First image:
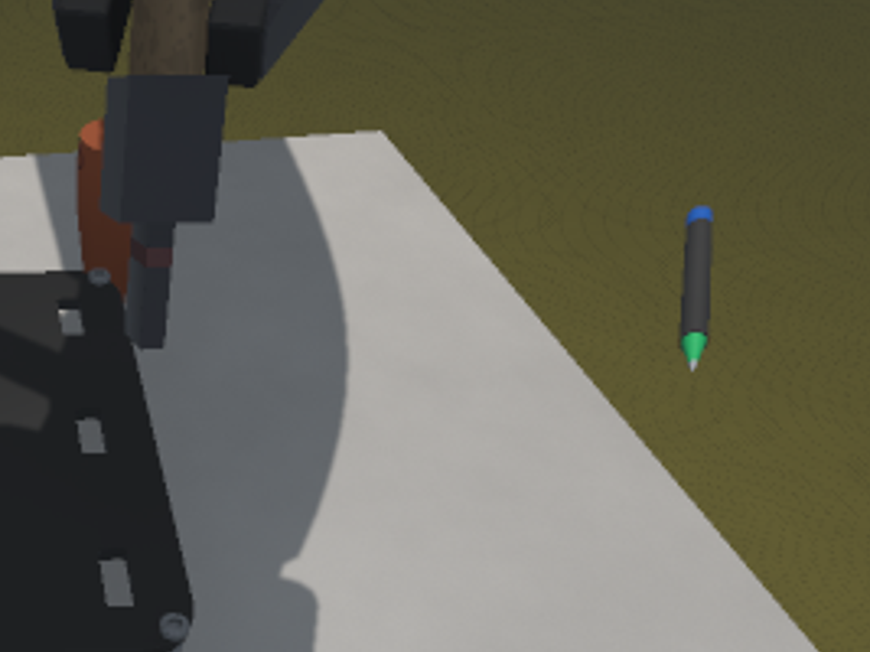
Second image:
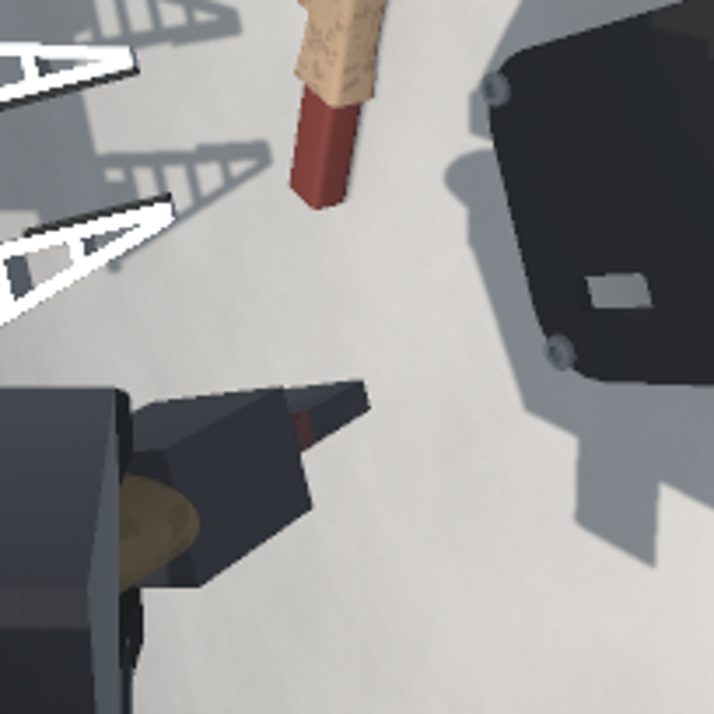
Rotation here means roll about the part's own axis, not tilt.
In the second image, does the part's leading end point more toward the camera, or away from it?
Away
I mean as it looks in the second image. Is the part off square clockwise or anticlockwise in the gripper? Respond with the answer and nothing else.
Anticlockwise
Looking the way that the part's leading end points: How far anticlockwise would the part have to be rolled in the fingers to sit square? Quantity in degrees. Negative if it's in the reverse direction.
-21
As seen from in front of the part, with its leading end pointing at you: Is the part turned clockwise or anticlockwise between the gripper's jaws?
Clockwise
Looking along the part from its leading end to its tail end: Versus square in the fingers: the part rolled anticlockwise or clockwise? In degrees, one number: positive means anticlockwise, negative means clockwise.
-21
